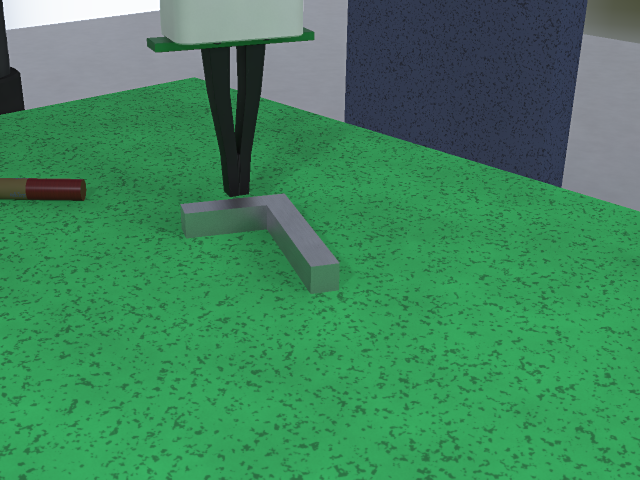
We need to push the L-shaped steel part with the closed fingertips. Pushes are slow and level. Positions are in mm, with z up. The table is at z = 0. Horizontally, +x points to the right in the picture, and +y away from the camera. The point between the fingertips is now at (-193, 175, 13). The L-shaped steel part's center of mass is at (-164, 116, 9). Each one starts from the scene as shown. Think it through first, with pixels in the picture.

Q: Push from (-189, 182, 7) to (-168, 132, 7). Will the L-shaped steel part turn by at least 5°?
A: Center of mass: (272, 231)
Path: (243, 197) to (267, 224)
Looking along the push, its line passes 3 mm left of the center of mass.
That leaves almost no lever to turn it.
Answer: No.

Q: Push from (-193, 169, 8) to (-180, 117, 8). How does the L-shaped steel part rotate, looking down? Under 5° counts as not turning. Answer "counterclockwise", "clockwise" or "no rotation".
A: Center of mass: (272, 231)
Path: (235, 202) to (248, 231)
Looking along the push, its line passes 15 mm right of the center of mass.
Pushing on the right turns it counterclockwise.
Answer: counterclockwise

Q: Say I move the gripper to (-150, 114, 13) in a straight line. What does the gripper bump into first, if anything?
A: Path of the gripper's tip: (236, 192) to (293, 227)
Height above the table: 13 mm to 13 mm
After 16 mm, a finger hits the L-shaped steel part at (241, 198).
Answer: The L-shaped steel part

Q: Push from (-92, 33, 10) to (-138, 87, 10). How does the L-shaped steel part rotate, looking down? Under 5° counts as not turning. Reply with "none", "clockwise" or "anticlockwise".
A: Center of mass: (272, 231)
Path: (389, 290) to (310, 249)
Looking along the push, its line passes 1 mm right of the center of mass.
The fingertip meets that side 68° from head-on, so it slides along it, and the force ends up left of the center of mass.
That turns it clockwise.
Answer: clockwise

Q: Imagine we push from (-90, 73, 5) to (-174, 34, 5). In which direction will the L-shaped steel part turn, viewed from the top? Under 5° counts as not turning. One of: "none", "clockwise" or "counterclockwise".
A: Center of mass: (272, 231)
Path: (388, 267) to (248, 294)
Looking along the push, its line passes 70 mm left of the center of mass.
Pushing on the left turns it clockwise.
Answer: clockwise
